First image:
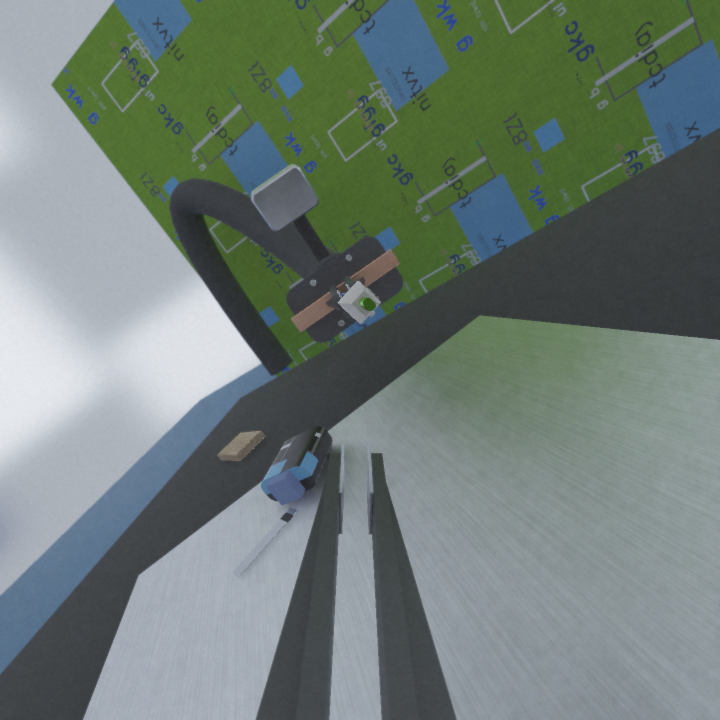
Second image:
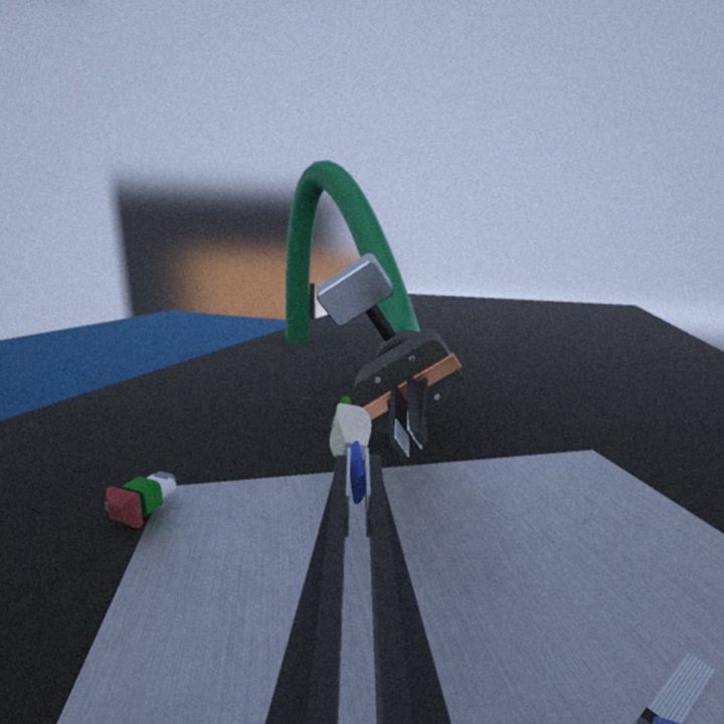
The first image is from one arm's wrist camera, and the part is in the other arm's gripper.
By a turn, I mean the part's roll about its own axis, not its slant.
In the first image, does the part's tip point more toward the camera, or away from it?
Toward
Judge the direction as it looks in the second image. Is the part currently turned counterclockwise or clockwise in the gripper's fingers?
Clockwise
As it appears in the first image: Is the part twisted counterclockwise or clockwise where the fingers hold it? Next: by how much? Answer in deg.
Counterclockwise, 12 degrees
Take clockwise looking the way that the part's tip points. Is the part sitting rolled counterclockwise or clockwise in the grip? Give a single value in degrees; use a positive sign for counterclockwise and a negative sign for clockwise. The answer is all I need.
-12
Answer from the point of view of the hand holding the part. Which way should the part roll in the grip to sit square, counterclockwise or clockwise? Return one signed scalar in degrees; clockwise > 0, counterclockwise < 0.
-12
